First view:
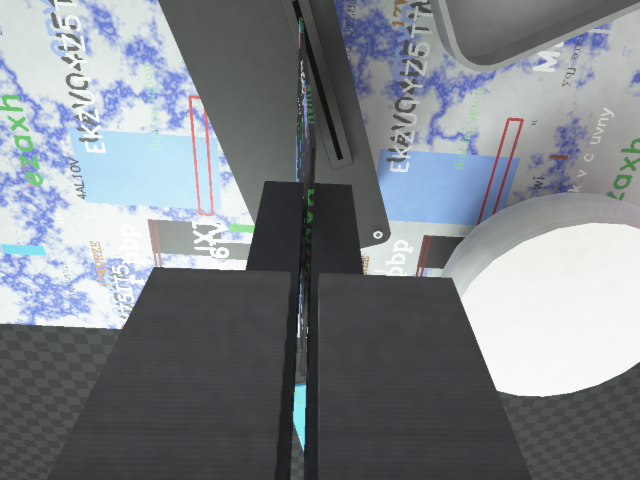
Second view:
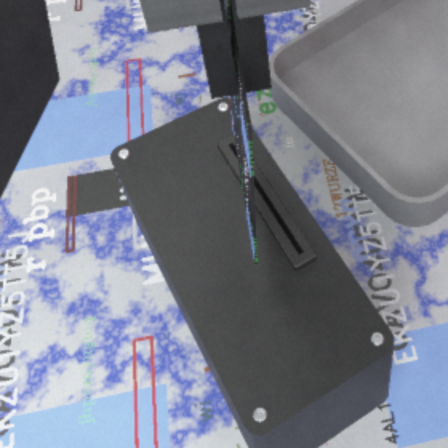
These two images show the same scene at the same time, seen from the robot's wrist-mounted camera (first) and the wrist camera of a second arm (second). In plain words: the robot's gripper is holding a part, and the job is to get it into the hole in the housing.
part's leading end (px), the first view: [298, 106]
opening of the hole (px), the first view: [319, 87]
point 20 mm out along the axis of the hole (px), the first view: [319, 103]
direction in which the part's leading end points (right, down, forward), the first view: [-0.06, -0.61, 0.79]
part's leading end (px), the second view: [244, 191]
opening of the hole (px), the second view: [263, 195]
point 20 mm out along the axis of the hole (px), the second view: [259, 164]
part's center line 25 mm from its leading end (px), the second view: [242, 156]
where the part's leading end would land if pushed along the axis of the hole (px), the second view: [247, 207]
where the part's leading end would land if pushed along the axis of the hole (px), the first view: [300, 97]

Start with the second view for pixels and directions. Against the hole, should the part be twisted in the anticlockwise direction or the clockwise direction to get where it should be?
anticlockwise

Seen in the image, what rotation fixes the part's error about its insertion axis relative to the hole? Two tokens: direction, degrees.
anticlockwise 19.3

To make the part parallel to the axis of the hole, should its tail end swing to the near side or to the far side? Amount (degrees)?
5.0 degrees to the far side

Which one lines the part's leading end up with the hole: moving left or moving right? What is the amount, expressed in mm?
6.7 mm right

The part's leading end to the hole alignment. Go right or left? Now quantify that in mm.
6.7 mm right

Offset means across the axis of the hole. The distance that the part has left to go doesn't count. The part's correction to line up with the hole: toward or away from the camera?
Away

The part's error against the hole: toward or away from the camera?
Toward

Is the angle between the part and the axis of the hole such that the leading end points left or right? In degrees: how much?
3.5 degrees left

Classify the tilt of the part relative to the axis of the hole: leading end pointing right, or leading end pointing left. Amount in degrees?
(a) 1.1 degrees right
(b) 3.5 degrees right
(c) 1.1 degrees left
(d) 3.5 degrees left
d
